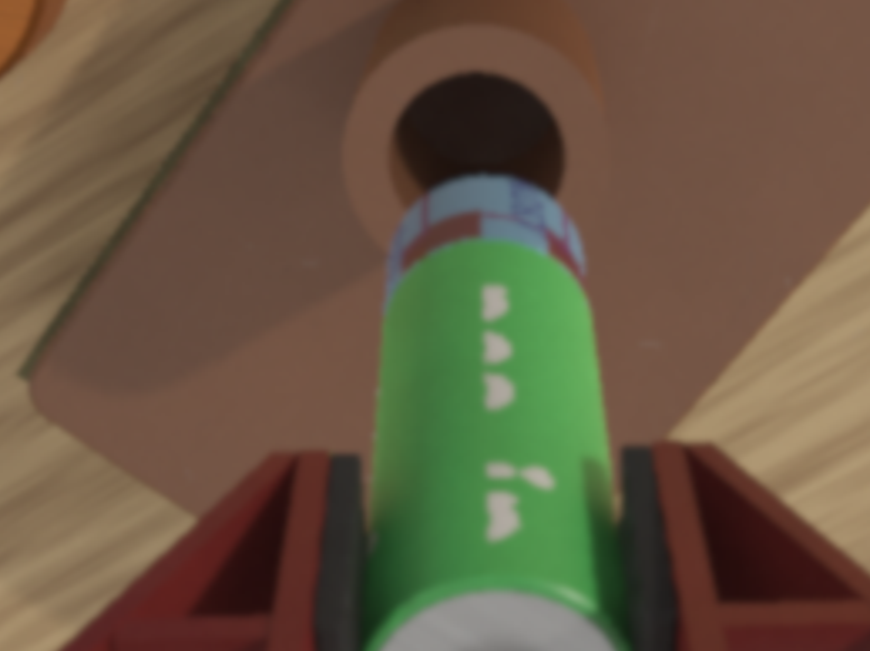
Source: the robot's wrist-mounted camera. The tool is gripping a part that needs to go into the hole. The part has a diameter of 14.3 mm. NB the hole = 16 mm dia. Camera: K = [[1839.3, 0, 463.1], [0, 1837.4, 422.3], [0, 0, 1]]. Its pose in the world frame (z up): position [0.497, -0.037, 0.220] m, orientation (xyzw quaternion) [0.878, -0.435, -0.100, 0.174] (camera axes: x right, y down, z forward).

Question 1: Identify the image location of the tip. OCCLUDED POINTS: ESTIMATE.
(485, 264)
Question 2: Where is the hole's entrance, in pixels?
(476, 159)
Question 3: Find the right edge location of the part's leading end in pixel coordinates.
(582, 264)
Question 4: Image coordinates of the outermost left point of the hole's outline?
(387, 159)
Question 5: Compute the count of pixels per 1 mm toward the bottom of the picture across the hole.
10.9
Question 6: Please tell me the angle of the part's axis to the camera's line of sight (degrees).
26
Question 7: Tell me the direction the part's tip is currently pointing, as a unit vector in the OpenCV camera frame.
[0.00, -0.51, 0.86]
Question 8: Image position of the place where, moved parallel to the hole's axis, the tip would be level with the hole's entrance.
(490, 155)
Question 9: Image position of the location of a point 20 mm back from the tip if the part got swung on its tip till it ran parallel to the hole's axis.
(481, 362)
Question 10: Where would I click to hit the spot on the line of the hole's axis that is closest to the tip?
(469, 268)
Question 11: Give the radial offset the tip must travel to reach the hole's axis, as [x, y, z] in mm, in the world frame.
[-1.0, 0.7, 0.0]
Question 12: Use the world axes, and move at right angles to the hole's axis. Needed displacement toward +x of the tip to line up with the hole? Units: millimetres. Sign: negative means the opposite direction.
-1.0
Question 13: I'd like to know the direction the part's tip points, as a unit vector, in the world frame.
[0.09, 0.10, -0.99]
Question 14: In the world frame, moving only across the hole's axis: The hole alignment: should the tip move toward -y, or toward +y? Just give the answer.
+y
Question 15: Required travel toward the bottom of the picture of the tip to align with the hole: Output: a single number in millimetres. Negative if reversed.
+0.4
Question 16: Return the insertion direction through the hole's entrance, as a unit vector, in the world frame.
[0.00, 0.00, -1.00]
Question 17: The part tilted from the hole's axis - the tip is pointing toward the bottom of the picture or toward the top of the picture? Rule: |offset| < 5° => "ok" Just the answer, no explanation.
Up
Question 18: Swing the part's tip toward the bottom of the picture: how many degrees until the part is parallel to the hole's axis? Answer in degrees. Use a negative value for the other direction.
+7
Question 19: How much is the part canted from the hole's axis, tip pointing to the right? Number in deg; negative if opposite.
-1
